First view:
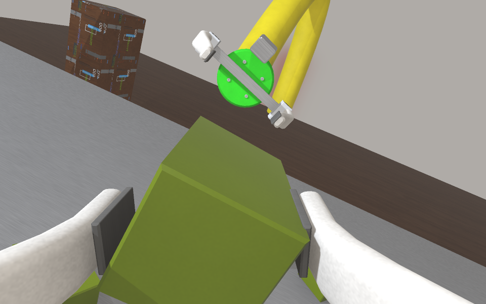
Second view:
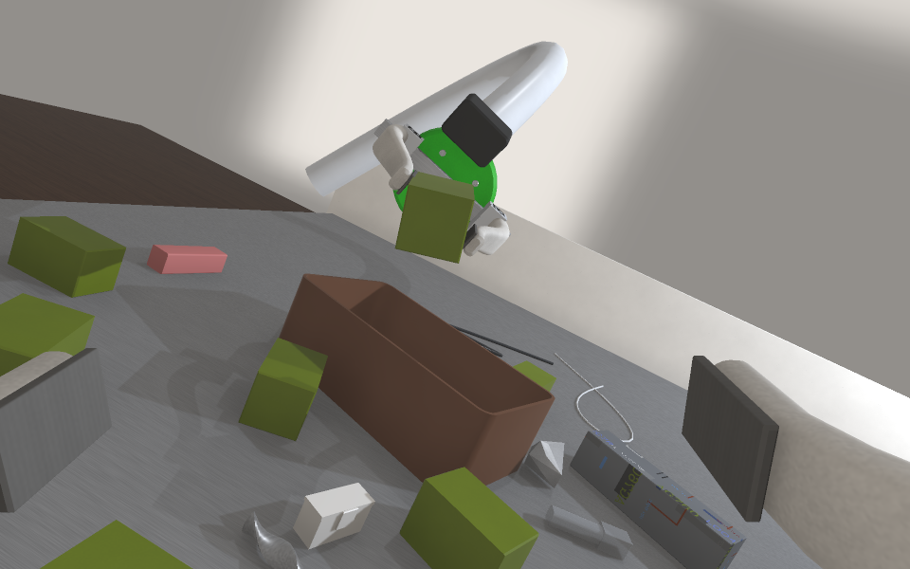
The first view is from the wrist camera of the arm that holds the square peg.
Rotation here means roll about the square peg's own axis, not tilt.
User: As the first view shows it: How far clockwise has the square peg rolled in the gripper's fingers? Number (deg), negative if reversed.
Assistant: 29
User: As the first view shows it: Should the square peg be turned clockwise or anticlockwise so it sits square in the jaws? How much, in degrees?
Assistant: Anticlockwise, 29°
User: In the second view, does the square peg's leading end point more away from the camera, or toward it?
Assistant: Toward
